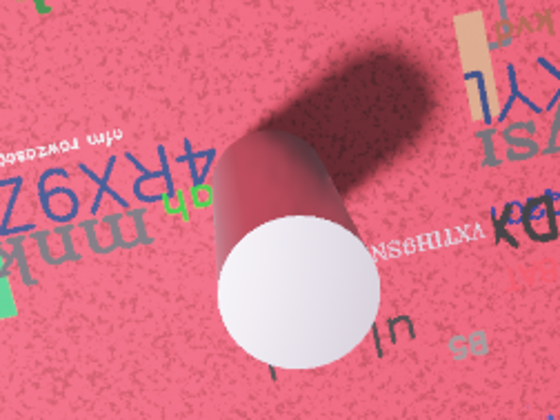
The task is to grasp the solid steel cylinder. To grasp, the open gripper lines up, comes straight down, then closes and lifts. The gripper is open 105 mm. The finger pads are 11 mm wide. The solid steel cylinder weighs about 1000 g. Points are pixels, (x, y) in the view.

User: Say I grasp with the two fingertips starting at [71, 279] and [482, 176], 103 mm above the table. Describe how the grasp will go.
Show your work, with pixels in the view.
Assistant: Way in: clear.
Between the pads: nothing. They close 7 mm short of it.
Answer: The fingers miss it, and close on air.
